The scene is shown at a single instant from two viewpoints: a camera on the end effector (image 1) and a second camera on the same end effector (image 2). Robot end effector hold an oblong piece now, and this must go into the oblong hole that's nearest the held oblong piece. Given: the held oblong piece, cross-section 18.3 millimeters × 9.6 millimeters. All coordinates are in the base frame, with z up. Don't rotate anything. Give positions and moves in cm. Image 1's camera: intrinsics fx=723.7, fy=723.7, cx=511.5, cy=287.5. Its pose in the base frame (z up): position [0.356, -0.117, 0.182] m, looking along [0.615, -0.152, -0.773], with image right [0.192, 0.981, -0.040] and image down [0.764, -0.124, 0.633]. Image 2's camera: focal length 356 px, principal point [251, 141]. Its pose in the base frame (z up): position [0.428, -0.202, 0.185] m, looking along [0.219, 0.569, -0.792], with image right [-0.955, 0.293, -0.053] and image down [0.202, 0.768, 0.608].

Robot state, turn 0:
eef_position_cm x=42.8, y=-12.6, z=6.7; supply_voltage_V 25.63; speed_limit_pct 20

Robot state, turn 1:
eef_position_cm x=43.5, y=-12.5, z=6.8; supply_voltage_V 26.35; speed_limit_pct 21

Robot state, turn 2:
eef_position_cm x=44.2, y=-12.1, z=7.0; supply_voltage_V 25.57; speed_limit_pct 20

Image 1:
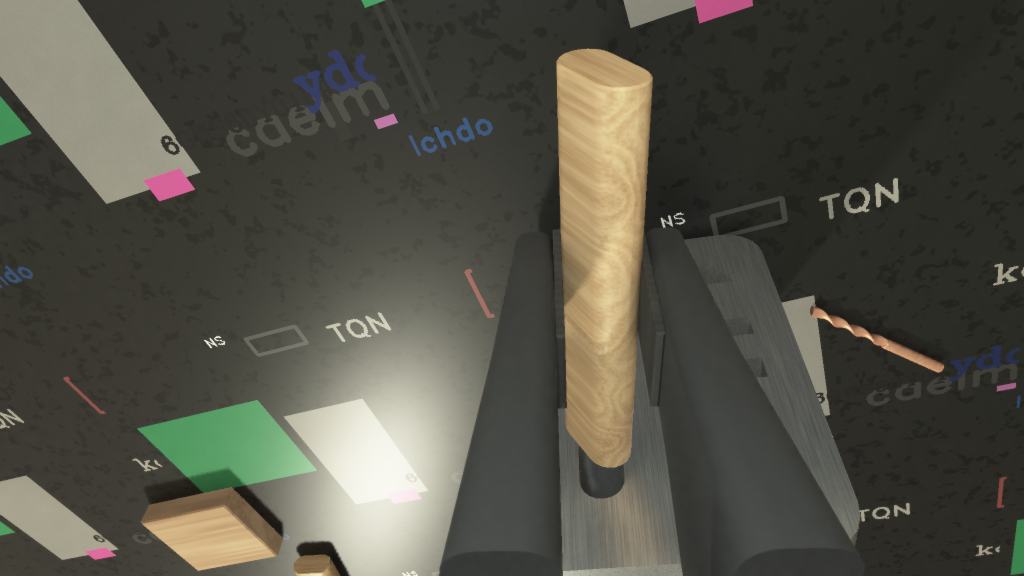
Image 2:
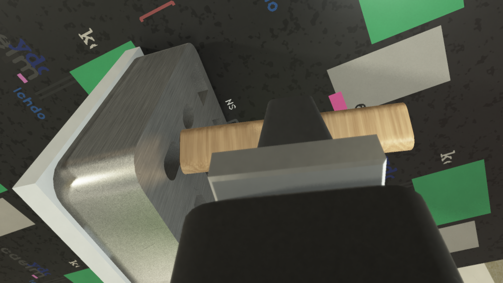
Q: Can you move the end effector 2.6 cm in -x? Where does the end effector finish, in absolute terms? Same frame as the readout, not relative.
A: x=41.6, y=-12.1, z=7.0

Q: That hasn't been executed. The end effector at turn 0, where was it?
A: x=42.8, y=-12.6, z=6.7
